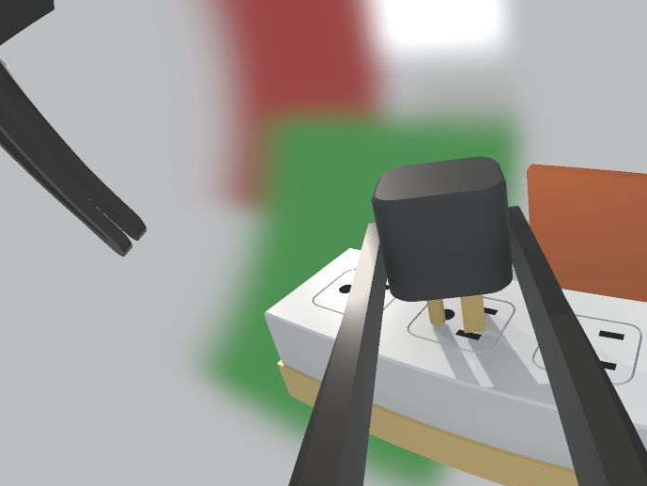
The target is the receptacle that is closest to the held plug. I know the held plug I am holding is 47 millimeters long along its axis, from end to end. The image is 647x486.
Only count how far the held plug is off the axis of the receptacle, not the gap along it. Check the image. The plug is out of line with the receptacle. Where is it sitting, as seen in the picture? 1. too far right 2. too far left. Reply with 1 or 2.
2
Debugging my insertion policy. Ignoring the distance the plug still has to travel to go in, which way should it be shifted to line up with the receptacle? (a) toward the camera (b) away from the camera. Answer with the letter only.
b
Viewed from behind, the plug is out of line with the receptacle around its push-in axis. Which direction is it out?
Counterclockwise
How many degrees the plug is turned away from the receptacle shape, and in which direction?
28° counterclockwise
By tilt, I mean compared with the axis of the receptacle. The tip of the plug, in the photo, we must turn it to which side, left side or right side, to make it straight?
left
